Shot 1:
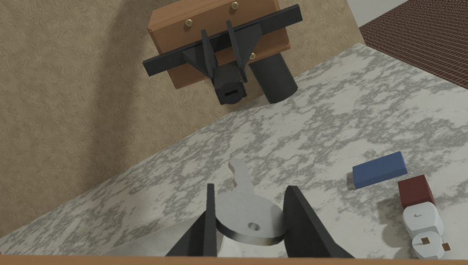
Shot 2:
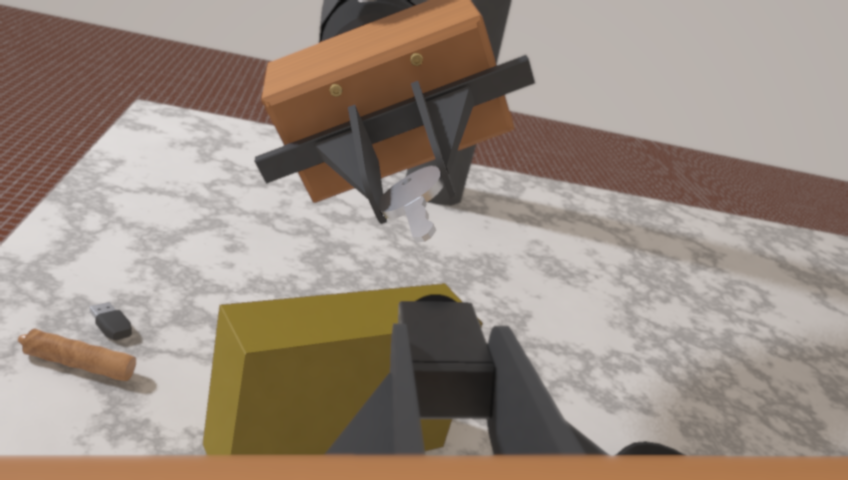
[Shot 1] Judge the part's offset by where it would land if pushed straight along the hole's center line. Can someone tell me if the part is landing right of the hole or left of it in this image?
It's landing left of it.

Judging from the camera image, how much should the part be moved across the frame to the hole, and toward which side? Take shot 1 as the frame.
2.9 mm toward the right

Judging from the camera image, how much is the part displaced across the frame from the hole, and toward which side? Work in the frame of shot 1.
2.9 mm toward the left

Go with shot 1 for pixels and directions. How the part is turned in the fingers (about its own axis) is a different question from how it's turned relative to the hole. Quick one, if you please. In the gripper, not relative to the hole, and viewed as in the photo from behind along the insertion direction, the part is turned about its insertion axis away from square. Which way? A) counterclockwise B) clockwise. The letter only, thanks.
B

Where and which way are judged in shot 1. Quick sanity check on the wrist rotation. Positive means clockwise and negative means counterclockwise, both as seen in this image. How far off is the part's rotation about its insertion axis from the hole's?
34°

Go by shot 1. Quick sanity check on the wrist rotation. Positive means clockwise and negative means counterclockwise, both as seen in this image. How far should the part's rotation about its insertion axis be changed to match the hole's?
-34°

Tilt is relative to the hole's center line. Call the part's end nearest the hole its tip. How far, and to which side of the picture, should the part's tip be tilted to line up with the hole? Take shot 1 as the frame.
2° to the right

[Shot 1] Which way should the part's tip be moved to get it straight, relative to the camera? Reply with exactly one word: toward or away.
toward

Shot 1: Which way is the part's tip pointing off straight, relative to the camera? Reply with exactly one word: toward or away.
away

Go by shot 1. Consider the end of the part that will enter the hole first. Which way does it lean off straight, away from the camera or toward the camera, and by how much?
Away from the camera, 8°
